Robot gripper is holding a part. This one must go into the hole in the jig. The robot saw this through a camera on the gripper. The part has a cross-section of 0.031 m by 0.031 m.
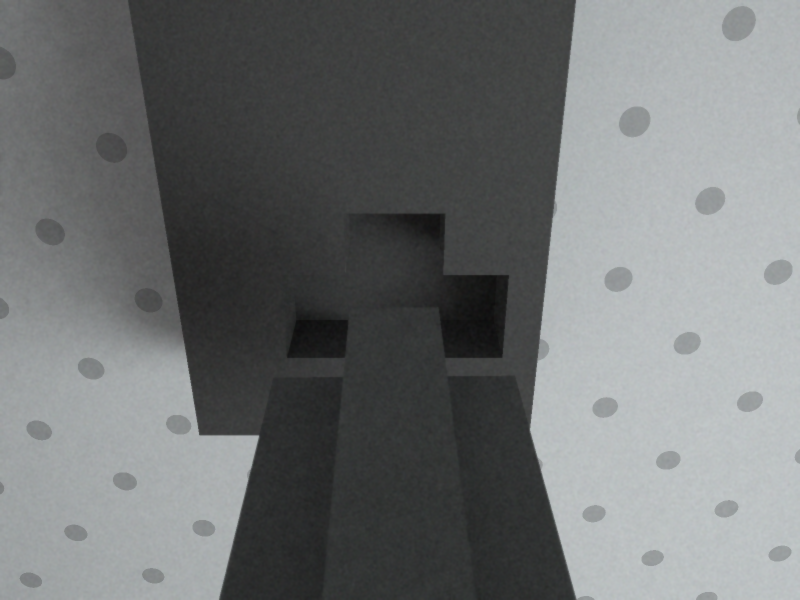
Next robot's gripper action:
It's lined up and straight, so push it straight in.

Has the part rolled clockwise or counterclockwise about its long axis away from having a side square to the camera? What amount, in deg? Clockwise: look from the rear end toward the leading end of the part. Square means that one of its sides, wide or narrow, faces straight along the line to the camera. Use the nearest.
0.5° clockwise

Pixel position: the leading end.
(394, 407)

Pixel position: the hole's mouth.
(394, 317)

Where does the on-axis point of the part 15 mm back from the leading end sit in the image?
(395, 487)

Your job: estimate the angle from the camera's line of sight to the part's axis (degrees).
36.7

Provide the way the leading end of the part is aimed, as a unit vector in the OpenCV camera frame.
[-0.01, -0.47, 0.88]

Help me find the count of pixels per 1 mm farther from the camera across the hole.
5.5

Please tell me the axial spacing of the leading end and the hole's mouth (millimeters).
22.3

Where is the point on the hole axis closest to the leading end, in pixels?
(393, 401)

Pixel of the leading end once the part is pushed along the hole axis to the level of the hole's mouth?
(395, 323)
